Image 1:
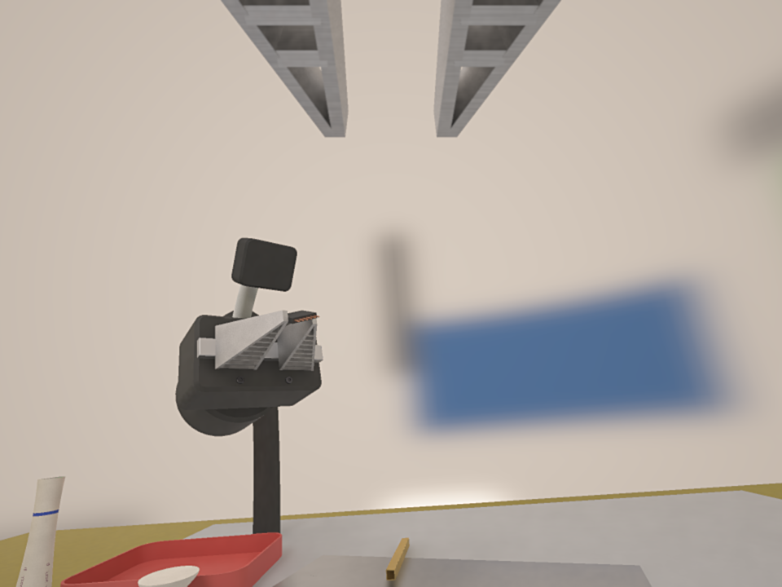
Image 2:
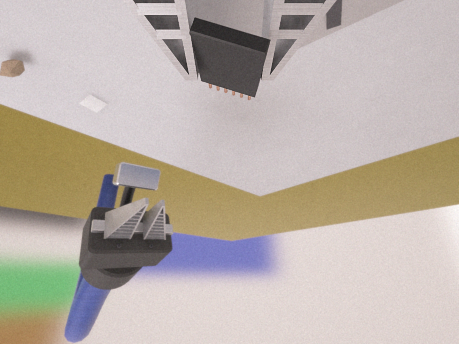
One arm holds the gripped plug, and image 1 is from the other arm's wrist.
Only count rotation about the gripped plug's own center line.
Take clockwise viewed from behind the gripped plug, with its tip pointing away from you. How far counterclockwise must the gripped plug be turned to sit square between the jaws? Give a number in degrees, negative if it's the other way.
+18

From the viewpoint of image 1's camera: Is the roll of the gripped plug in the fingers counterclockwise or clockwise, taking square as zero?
counterclockwise

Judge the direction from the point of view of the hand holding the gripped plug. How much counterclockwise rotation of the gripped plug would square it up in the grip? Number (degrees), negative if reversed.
+18

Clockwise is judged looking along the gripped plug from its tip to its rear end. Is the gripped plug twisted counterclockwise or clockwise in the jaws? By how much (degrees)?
counterclockwise, 18°
